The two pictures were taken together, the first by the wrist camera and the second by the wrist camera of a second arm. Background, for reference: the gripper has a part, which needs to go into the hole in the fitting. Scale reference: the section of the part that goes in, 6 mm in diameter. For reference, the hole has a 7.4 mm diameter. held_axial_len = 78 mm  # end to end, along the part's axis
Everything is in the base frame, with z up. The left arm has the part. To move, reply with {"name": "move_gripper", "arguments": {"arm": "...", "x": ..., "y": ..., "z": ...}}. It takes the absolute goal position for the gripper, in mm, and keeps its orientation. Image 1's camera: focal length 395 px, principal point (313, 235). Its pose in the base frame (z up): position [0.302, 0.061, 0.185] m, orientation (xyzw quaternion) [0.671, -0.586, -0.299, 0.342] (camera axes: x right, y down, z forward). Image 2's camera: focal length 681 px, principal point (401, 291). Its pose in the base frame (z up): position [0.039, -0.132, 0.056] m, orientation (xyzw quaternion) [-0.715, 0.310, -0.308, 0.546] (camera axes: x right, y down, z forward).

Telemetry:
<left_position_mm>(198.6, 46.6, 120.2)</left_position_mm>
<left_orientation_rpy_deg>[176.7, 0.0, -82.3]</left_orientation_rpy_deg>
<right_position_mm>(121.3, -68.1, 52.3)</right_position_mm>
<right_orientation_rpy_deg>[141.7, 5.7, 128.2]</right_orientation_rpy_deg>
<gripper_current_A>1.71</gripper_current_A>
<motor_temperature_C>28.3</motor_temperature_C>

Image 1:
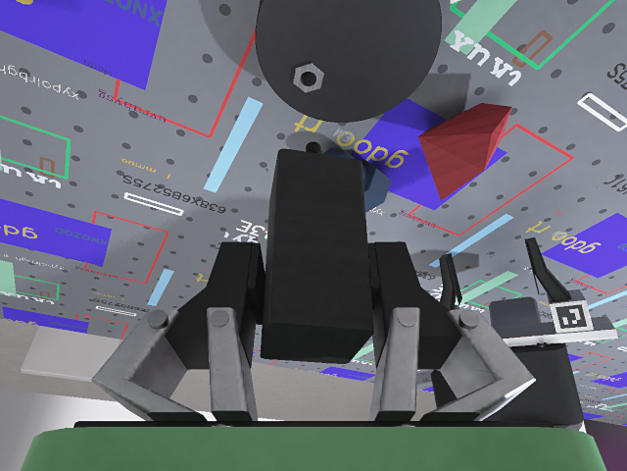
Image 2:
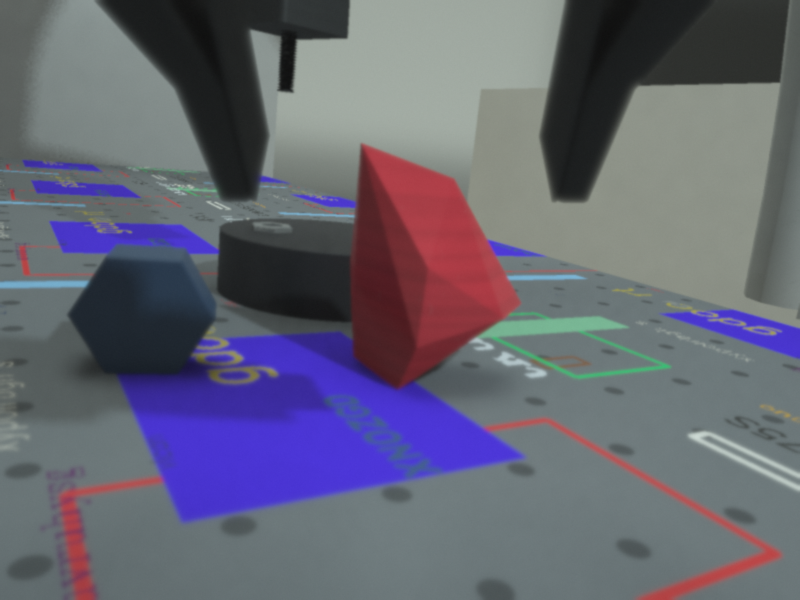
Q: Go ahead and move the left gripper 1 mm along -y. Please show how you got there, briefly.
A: Now at (198.6, 46.6, 120.2)
Move by (0.0, -1.0, 0.0)
x: 198.6 + 0.0 = 198.6
y: 46.6 - 1.0 = 45.6
z: 120.2 + 0.0 = 120.2
Final answer: {"name": "move_gripper", "arguments": {"arm": "left", "x": 198.6, "y": 45.6, "z": 120.2}}
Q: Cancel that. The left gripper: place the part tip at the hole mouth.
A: {"name": "move_gripper", "arguments": {"arm": "left", "x": 198.3, "y": 48.8, "z": 74.9}}
